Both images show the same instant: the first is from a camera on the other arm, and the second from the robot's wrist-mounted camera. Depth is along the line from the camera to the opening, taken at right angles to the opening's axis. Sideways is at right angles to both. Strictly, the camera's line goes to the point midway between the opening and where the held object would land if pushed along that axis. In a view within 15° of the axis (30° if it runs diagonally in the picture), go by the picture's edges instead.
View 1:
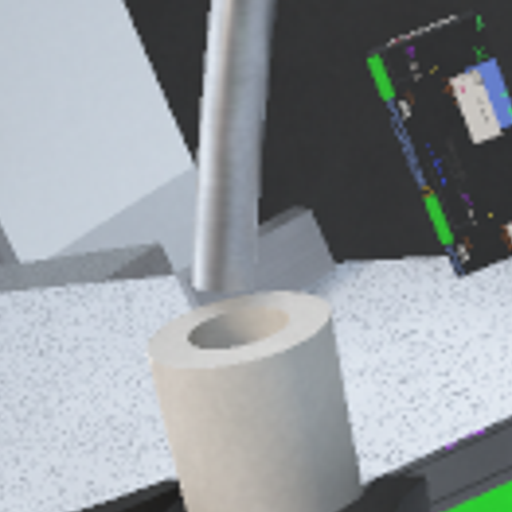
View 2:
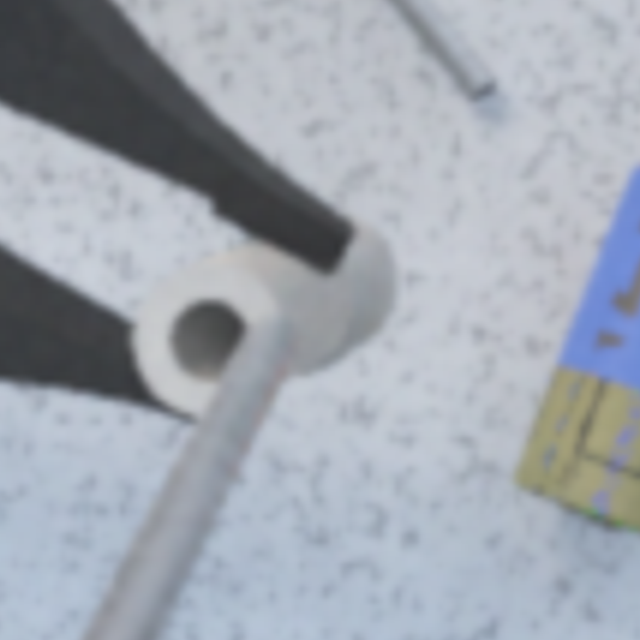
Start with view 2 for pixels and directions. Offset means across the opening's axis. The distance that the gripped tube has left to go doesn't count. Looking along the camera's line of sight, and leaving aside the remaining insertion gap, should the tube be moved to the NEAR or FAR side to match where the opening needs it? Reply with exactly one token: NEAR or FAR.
FAR

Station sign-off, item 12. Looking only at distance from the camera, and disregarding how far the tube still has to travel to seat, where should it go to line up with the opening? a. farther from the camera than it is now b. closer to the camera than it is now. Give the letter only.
a

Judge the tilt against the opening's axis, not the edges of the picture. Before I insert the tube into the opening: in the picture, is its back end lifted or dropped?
Dropped

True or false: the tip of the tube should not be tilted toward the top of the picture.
True
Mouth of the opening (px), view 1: (238, 327)
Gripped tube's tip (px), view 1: (222, 284)
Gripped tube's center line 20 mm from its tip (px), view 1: (238, 49)
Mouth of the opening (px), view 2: (209, 340)
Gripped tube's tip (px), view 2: (273, 339)
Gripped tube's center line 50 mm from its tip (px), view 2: (147, 585)
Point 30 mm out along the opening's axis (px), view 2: (109, 393)
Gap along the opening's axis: 2 mm
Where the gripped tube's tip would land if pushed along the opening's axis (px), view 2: (278, 337)
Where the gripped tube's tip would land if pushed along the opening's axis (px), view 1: (226, 302)
